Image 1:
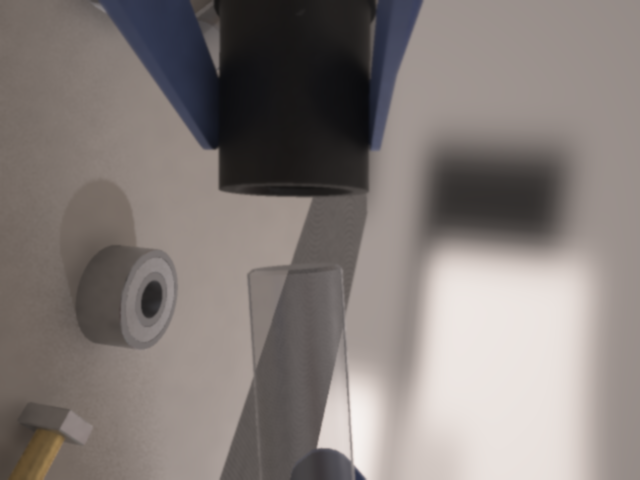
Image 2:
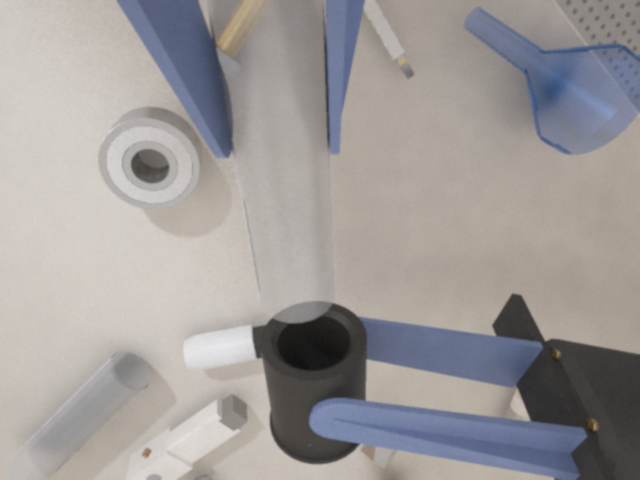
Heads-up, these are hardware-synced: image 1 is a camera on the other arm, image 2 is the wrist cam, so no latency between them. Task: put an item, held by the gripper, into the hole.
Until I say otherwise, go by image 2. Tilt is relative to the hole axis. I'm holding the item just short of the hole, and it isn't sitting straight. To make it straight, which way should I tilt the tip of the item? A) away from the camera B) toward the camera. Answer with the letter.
B

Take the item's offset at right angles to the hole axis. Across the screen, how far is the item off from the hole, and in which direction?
4.6 mm to the left

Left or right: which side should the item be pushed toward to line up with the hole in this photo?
right
